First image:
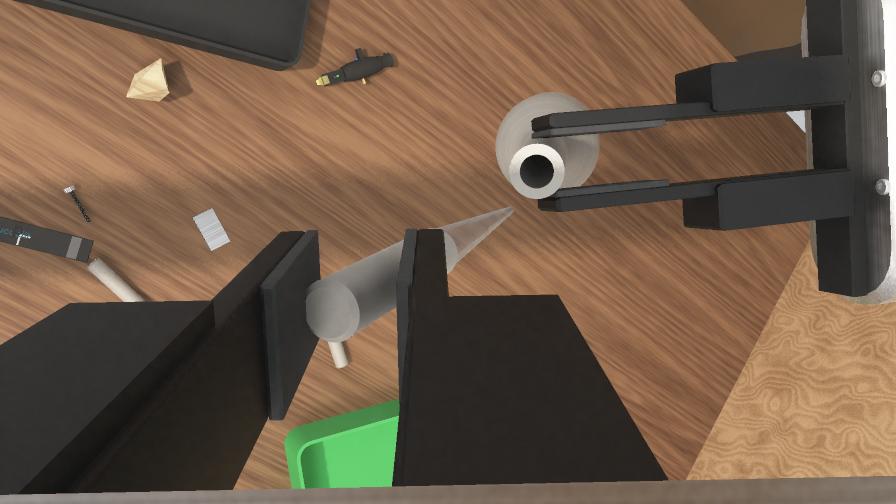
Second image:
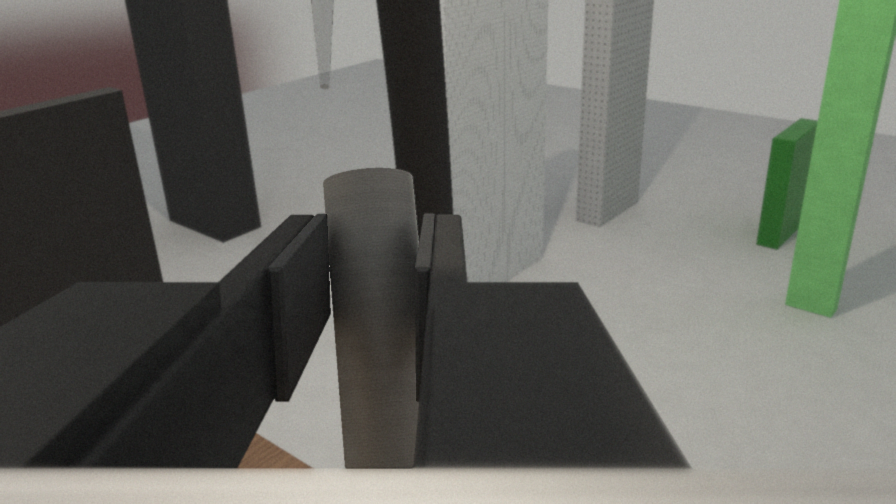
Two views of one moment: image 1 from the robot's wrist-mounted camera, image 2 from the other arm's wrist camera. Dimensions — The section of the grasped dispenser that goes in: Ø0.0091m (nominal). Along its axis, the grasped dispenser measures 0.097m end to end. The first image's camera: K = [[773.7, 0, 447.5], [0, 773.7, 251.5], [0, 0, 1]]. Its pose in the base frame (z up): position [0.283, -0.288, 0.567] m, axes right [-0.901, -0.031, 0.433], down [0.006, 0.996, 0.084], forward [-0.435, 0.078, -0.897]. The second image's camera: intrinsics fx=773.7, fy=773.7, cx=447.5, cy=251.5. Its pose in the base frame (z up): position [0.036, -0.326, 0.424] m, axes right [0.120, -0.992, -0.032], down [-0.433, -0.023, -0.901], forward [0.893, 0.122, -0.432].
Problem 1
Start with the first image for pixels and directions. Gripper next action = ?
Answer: Swing the grasped dispenser's back end 11.9 deg right, pivoting on its leading end. Shift the grasped dispenser 6 mm right and 8 mm up in the image. Then guide it straight in.
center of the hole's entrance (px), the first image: (536, 171)
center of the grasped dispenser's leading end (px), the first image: (510, 209)
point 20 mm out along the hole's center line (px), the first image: (533, 180)
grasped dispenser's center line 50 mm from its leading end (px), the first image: (441, 248)
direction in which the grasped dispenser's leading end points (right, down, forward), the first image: [0.36, -0.21, 0.91]
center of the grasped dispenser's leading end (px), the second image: (324, 86)
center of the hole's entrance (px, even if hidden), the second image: (368, 180)
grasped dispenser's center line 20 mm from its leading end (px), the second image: (322, 2)
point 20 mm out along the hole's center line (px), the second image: (358, 75)
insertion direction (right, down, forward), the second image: [0.10, 0.98, -0.17]
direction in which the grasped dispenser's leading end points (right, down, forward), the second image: [0.08, 0.93, -0.37]
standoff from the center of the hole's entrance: 21 mm
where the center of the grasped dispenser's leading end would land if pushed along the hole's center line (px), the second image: (333, 193)
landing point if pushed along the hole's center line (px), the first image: (516, 198)
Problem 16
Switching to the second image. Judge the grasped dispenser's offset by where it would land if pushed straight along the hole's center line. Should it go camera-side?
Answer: Yes.
